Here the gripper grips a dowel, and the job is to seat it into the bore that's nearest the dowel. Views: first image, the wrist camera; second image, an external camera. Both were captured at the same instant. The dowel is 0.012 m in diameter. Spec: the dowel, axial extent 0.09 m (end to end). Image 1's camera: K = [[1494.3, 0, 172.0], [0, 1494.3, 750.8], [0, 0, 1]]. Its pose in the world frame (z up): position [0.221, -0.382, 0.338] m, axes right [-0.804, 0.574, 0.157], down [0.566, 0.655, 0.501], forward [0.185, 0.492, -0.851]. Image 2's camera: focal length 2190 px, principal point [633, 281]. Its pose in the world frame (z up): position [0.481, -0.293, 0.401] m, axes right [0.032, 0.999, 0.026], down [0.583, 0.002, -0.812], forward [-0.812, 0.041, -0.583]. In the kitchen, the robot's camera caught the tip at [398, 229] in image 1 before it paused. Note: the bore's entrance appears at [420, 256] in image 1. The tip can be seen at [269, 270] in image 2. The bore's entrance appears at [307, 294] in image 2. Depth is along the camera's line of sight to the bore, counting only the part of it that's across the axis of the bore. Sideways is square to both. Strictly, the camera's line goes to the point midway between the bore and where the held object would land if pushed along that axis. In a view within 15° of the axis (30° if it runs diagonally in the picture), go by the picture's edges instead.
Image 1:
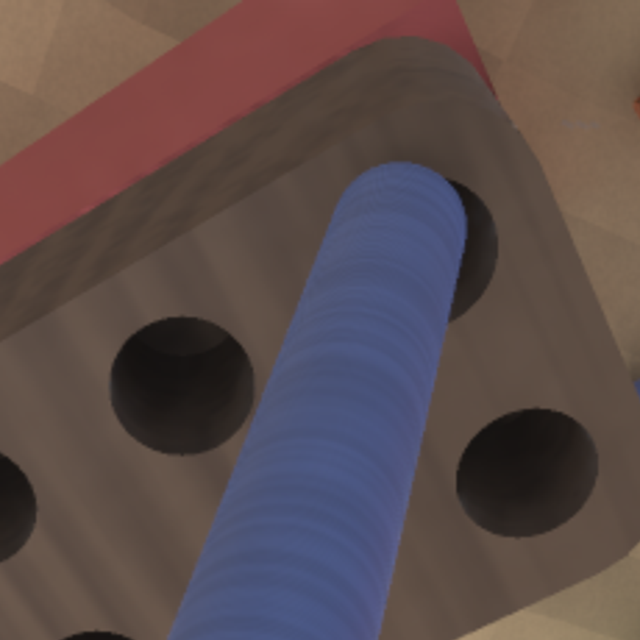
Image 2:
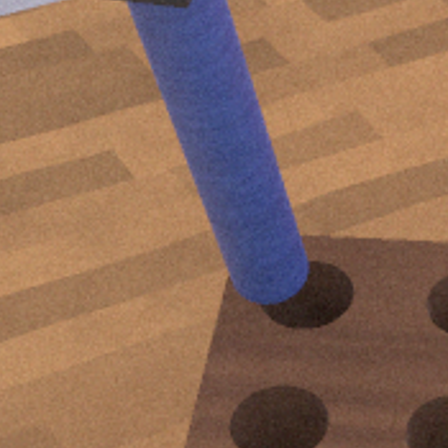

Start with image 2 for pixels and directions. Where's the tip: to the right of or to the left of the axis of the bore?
left
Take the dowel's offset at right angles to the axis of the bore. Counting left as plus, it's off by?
5.1 mm
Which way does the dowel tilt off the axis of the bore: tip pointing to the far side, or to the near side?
far side
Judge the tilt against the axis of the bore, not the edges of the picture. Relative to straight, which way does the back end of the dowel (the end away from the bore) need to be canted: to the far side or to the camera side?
Far side
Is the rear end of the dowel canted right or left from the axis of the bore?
left
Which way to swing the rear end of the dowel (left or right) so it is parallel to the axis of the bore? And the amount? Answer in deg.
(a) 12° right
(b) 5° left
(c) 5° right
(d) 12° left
c
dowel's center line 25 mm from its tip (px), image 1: [360, 356]
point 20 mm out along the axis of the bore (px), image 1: [450, 332]
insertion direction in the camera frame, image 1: [0.01, -0.59, 0.81]
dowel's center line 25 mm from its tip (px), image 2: [240, 184]
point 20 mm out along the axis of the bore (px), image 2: [294, 203]
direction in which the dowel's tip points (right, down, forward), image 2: [0.03, 0.49, 0.87]
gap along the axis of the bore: 5.7 mm
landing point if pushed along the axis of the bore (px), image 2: [273, 295]
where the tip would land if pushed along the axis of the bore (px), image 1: [391, 210]
